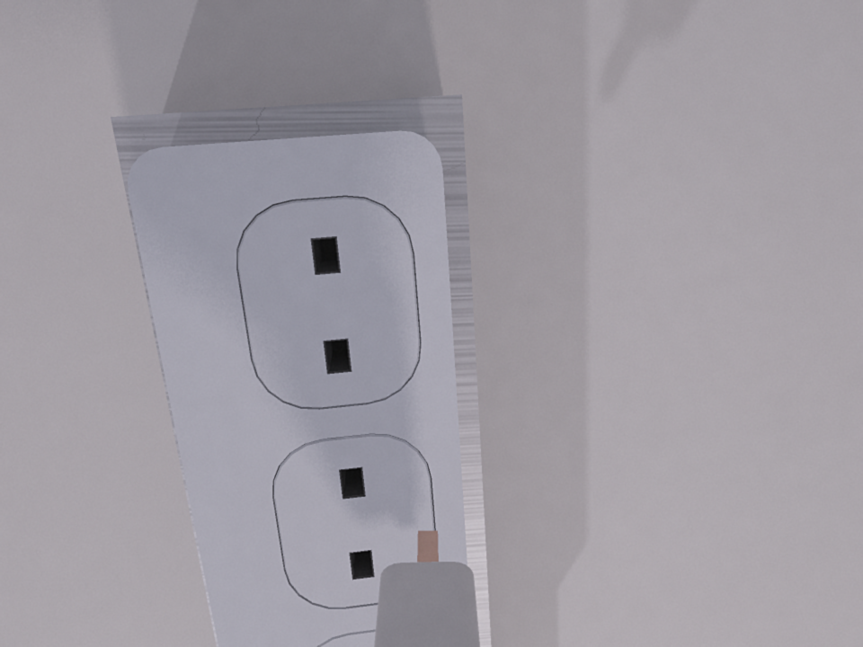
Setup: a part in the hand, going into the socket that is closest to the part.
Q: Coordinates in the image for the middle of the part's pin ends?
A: (429, 580)

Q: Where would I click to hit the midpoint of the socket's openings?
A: (357, 524)

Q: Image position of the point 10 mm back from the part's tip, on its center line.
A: (429, 622)

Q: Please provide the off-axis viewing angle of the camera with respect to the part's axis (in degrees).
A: 47.3

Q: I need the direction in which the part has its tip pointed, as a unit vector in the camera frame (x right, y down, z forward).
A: [-0.01, -0.41, 0.91]

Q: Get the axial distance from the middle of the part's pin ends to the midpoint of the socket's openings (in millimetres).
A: 18.3

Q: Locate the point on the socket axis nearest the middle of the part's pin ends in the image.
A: (355, 576)

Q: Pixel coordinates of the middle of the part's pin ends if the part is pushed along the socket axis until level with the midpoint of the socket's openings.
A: (422, 529)

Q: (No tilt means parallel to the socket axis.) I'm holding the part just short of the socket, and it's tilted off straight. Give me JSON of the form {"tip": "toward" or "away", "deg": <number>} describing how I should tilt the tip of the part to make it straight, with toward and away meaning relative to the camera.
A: {"tip": "away", "deg": 9.0}

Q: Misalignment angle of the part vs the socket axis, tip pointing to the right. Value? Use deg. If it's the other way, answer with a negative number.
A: 5.7

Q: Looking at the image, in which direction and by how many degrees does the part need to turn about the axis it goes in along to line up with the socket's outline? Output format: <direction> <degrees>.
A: counterclockwise 2.2

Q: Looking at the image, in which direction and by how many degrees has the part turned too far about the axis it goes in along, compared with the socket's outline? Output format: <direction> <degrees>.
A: clockwise 2.2

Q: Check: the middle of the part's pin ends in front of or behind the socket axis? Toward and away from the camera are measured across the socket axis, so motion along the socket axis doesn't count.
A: behind

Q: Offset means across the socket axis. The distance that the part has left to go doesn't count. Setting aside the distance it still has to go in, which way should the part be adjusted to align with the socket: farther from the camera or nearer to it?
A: Nearer

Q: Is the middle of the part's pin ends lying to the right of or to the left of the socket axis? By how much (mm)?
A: 15.2 mm right
